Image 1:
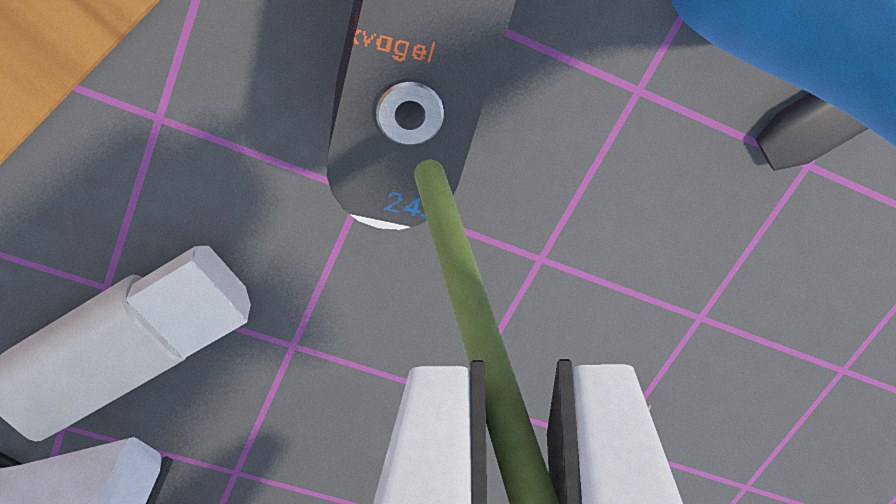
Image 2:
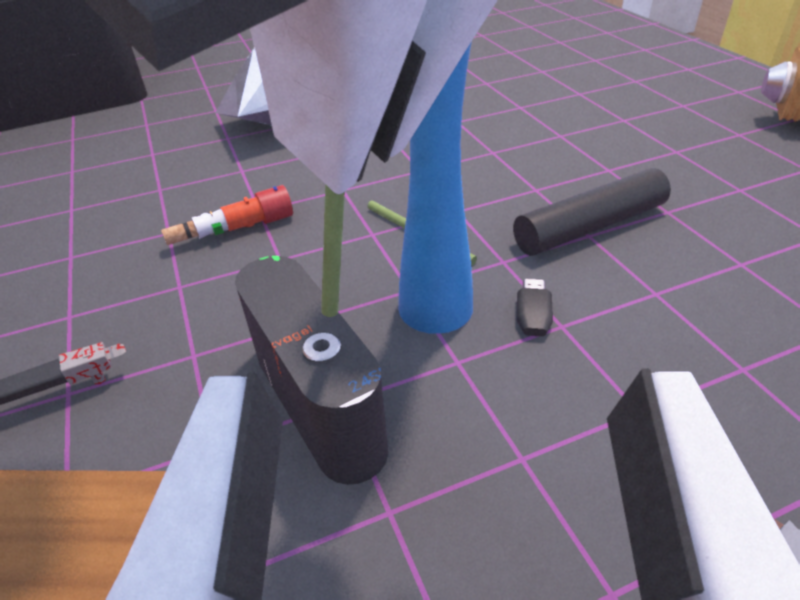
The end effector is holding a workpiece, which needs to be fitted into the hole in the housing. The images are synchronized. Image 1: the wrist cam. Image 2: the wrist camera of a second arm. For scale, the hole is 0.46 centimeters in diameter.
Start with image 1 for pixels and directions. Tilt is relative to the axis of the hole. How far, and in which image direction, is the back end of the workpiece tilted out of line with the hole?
6° to the right
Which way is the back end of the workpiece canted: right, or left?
It's canted right.
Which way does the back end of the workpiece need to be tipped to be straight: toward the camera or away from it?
The back end needs to be tipped toward the camera.
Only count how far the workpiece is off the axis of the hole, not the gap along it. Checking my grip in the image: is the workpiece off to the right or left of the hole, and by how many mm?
Right, 2 mm
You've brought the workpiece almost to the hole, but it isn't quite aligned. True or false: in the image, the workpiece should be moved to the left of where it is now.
True
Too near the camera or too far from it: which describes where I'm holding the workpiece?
Too far from it.
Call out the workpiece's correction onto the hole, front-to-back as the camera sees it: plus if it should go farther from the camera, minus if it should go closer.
-3 mm
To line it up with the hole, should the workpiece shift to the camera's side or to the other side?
the camera's side
